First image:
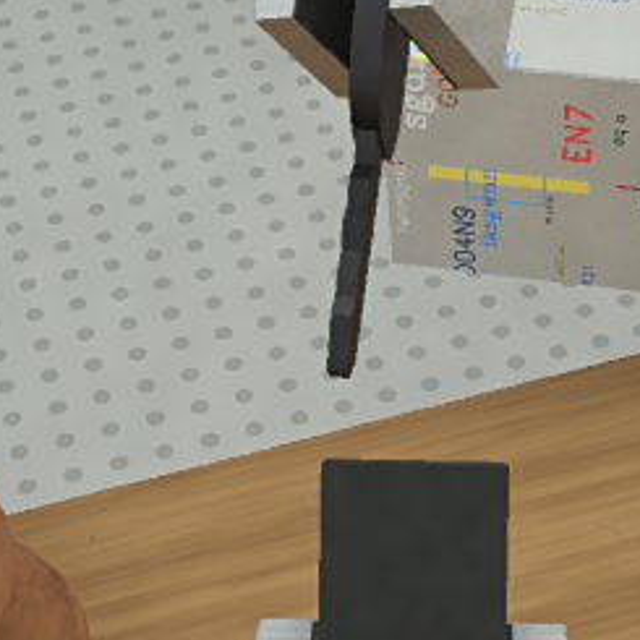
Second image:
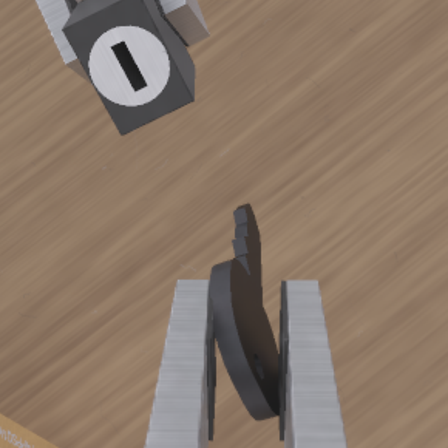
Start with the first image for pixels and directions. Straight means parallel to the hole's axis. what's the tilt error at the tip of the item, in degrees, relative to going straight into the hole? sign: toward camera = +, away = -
+7.9°
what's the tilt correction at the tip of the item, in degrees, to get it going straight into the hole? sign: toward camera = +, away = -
-7.9°
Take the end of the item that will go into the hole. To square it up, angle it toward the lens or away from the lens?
Away from the lens
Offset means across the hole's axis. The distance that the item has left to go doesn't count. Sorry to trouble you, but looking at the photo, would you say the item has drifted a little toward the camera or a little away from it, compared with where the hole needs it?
away
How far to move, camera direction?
31 mm toward the camera.
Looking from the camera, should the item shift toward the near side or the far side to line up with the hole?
Near side
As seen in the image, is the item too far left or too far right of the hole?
Too far left
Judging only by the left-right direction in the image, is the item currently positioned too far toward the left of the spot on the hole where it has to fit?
Yes
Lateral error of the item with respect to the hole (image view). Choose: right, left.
Left
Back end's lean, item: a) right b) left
a
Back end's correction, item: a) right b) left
b
